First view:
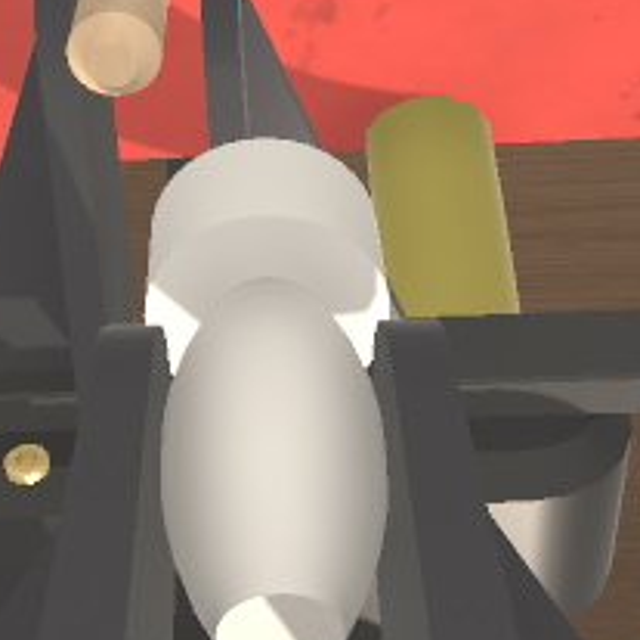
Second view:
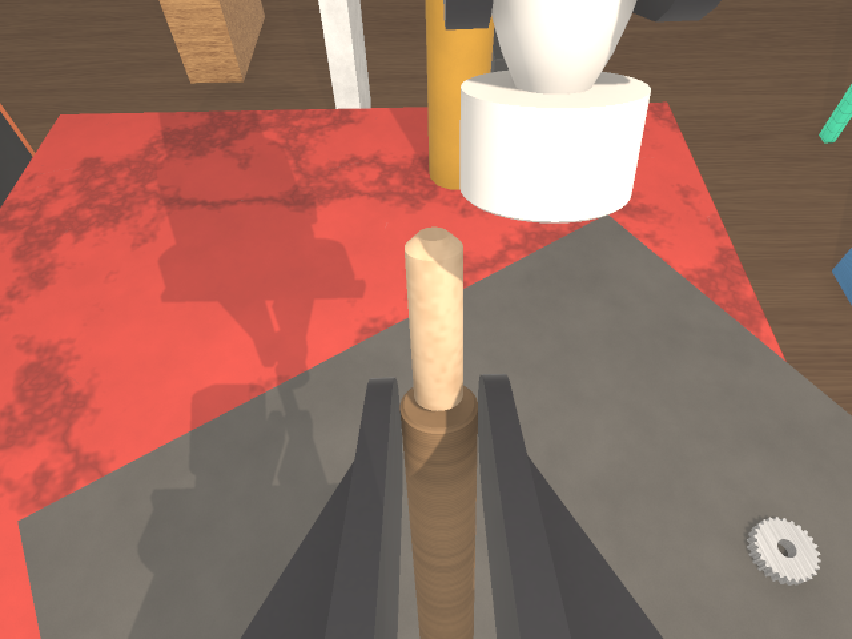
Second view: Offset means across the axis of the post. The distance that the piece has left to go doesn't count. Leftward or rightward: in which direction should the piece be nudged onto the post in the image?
Leftward
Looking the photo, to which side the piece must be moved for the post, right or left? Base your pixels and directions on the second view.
Left
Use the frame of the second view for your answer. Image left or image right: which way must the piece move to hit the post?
Image left
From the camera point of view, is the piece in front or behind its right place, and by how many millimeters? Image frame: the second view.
In front, 8.5 mm
